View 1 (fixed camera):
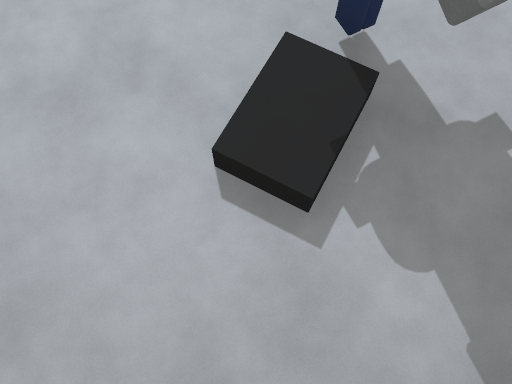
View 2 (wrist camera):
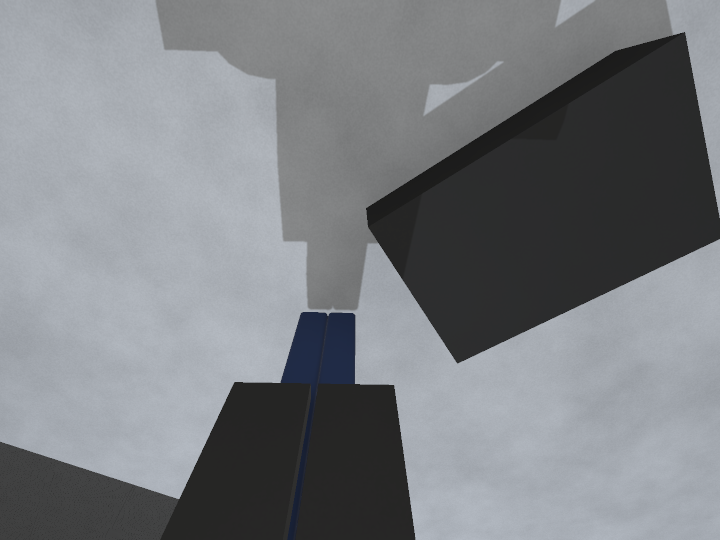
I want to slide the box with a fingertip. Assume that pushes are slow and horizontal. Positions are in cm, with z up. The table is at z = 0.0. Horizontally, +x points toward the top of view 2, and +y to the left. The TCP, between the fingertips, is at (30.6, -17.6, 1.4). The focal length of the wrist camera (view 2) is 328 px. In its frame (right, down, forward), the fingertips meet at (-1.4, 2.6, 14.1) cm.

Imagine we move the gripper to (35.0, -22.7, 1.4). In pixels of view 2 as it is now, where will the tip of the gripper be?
(462, 231)

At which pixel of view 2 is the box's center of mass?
(529, 221)

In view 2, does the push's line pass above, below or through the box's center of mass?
Above it

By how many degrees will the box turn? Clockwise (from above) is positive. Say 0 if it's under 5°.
13
